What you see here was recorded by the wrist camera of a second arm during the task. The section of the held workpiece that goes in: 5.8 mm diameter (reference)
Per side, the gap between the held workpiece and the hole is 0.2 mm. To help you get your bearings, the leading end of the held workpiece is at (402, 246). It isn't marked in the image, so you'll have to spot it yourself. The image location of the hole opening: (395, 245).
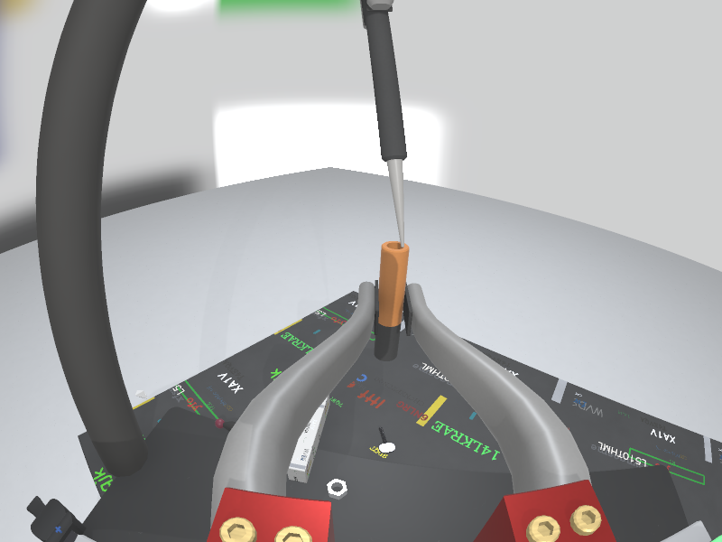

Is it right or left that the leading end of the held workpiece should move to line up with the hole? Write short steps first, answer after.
Tip at (402, 246), hole at (395, 245)
Gap along the axis ≈ 0.4 mm
Pushed straight in, it lands at (402, 247)
Its miss has a component of 7.3 px right
Scale that way ≈ 2.83 px/mm
Offset = 7.3 / 2.83 = 2.6 mm
Final answer: left

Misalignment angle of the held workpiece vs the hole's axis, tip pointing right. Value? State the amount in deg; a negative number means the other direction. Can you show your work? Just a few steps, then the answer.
Tip at (402, 246)
50 mm back along its center line: (388, 108)
If it were straight, that would be at (413, 100)
The difference has a component of 25.2 px left
At about 3.0 px/mm, that's 25.2 / 3.0 = 8.4 mm
Its back end leans asin(8.4 / 50) = 10° that way, so its tip points right
Final answer: +10

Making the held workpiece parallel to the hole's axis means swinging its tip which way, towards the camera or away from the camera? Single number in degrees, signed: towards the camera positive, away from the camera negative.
-18
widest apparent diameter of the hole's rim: 17 px
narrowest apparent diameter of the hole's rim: 7 px
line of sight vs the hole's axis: 68 deg
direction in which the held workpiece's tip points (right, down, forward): [0.09, 0.99, 0.13]
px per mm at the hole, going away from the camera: 1.1
